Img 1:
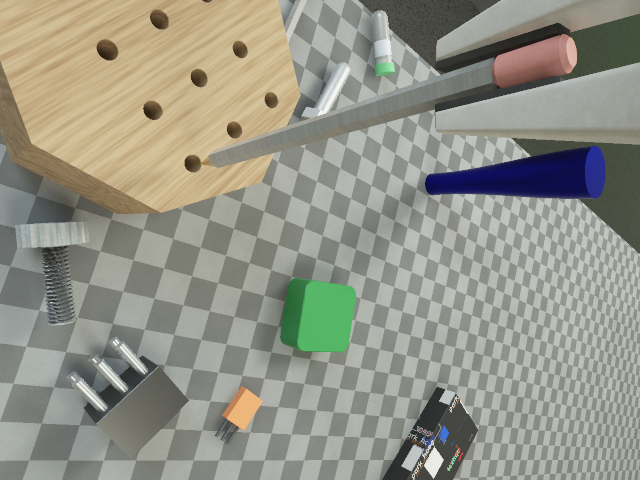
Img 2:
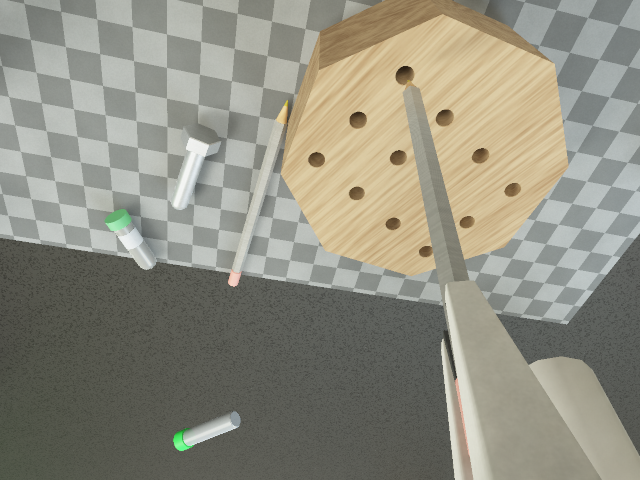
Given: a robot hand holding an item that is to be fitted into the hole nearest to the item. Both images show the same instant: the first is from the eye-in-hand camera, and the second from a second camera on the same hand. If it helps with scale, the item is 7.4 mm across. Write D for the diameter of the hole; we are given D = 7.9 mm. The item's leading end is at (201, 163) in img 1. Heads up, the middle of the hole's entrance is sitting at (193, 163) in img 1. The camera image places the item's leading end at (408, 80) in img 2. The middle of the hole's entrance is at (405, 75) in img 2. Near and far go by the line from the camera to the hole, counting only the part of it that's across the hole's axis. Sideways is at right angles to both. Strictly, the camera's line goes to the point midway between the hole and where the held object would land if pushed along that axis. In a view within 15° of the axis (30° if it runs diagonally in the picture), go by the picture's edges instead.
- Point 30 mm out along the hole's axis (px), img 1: (225, 156)
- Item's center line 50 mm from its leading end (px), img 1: (269, 143)
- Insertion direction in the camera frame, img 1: [-0.64, -0.03, 0.77]
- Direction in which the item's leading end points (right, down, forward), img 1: [-0.68, 0.02, 0.74]
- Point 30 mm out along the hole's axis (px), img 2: (416, 103)
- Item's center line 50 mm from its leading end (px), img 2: (422, 144)
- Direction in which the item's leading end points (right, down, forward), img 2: [0.04, -0.66, 0.75]
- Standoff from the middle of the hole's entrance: 8.8 mm
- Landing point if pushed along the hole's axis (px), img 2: (405, 73)
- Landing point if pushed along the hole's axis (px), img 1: (192, 165)
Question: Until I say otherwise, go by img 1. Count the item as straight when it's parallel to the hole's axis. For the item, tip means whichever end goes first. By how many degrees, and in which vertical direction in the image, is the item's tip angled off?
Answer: 2° down
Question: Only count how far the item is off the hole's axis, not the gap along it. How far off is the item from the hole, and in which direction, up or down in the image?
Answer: 0.8 mm down
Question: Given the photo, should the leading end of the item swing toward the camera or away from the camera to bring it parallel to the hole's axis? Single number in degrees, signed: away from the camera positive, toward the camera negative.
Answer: 4
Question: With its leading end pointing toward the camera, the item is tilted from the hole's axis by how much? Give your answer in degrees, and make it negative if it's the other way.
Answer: 4
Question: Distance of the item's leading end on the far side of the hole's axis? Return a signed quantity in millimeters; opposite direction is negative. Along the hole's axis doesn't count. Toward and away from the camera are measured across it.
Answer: -0.5
